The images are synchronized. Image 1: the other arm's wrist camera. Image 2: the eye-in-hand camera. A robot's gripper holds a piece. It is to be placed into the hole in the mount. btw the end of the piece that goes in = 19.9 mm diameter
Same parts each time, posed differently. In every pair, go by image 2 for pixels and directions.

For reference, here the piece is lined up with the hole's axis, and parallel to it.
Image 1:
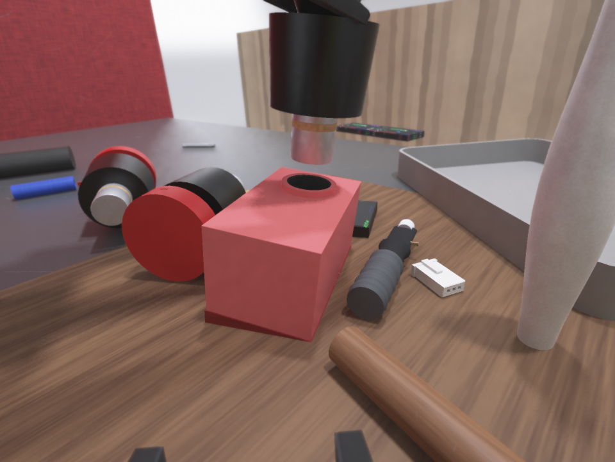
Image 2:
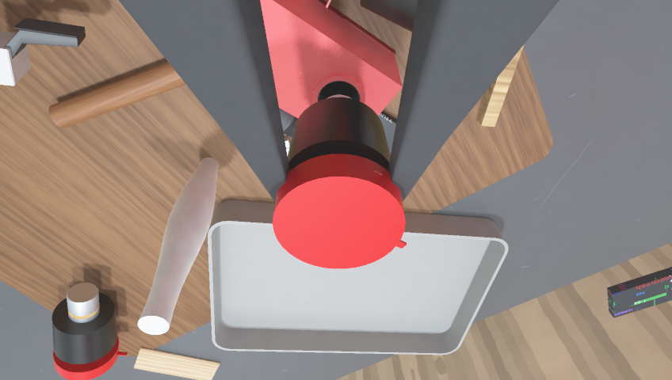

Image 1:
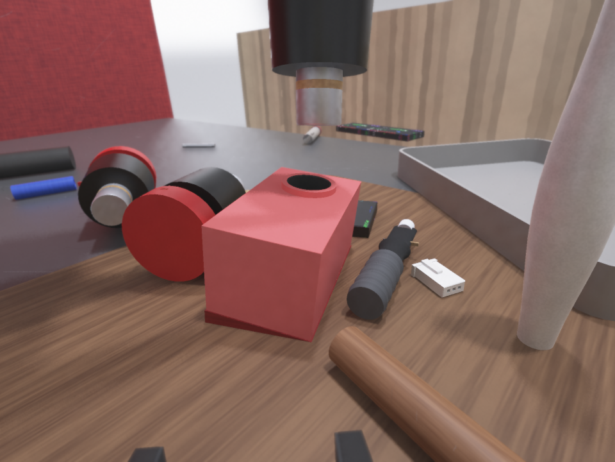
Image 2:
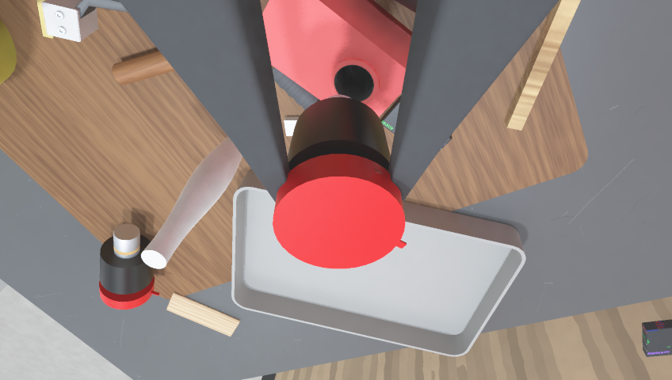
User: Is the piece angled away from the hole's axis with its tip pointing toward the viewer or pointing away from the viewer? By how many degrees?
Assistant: Away, 5°
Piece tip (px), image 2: (338, 112)
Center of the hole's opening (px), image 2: (353, 84)
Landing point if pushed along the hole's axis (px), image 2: (350, 85)
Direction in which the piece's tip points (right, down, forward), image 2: [0.00, -0.66, 0.75]

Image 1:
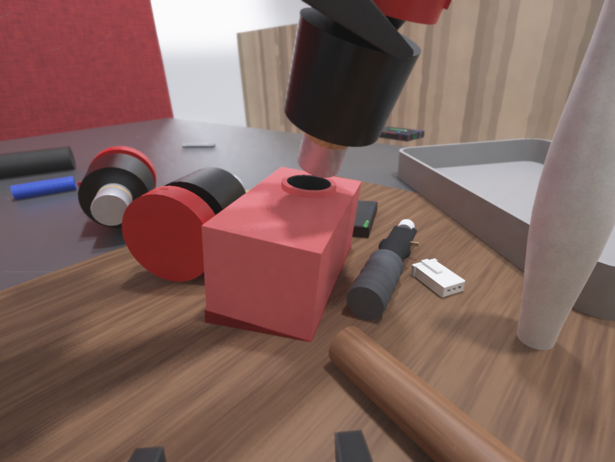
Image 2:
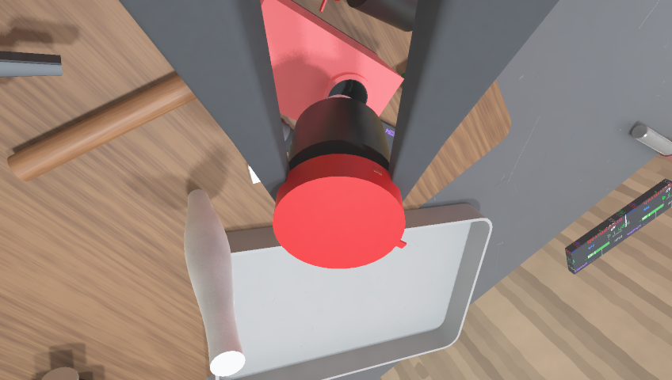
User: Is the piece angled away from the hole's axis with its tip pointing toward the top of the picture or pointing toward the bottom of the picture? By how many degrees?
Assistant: Up, 5°
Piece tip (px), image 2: (338, 112)
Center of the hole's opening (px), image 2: (347, 99)
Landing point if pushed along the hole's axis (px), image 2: (332, 103)
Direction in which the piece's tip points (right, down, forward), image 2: [0.00, -0.66, 0.75]

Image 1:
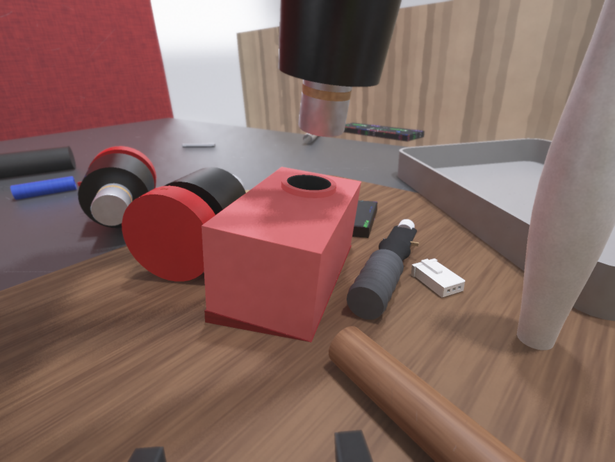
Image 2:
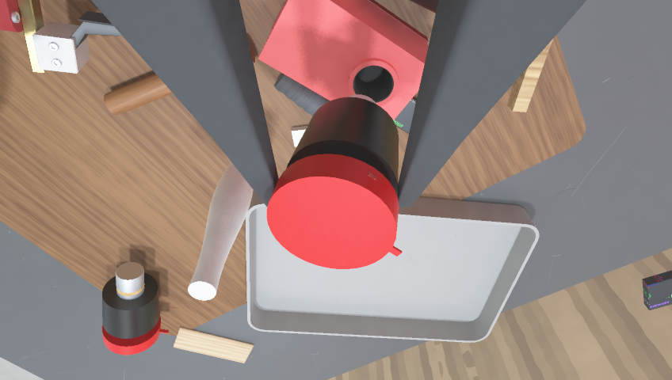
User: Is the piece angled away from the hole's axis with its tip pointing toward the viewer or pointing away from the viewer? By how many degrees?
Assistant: 0°
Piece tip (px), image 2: (359, 112)
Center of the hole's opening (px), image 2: (373, 84)
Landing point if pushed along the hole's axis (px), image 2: (360, 86)
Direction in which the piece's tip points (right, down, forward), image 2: [0.17, -0.66, 0.73]
